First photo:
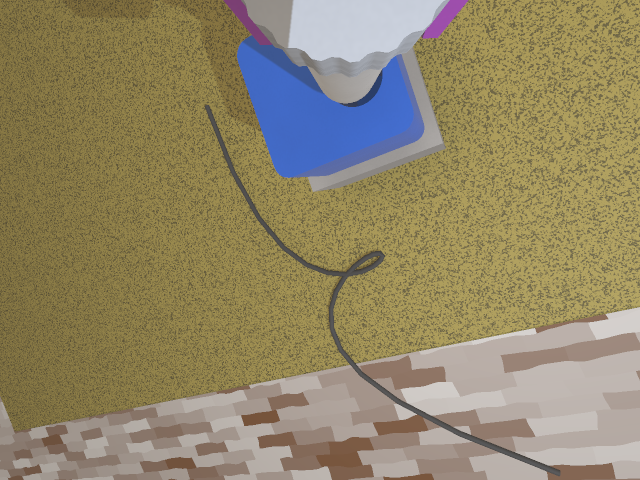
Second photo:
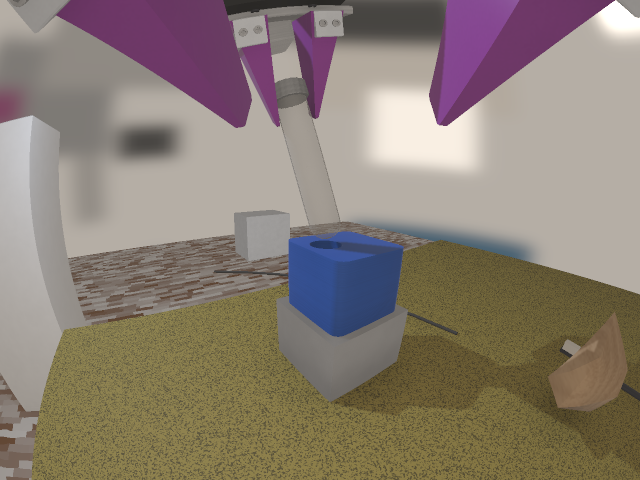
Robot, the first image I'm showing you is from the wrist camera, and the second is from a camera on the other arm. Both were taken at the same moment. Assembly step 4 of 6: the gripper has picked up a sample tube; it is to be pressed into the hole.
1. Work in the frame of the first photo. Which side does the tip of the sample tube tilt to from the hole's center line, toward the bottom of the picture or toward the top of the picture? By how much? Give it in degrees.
6° up
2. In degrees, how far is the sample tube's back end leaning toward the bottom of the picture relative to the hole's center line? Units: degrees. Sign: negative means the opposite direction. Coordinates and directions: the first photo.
6
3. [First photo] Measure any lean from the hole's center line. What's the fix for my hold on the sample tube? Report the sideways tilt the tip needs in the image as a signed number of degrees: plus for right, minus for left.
16°
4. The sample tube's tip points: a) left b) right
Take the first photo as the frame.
a
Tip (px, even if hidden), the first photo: [346, 76]
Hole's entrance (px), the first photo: [354, 77]
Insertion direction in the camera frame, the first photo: [0.36, -0.16, 0.92]
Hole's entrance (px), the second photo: [325, 244]
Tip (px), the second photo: [328, 237]
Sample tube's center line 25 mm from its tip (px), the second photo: [319, 203]
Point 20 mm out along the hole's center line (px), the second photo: [326, 216]
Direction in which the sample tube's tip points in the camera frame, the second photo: [0.26, 0.94, 0.21]
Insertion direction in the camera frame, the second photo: [-0.03, 0.97, 0.24]
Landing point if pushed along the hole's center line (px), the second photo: [328, 244]
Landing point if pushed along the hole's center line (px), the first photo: [349, 78]
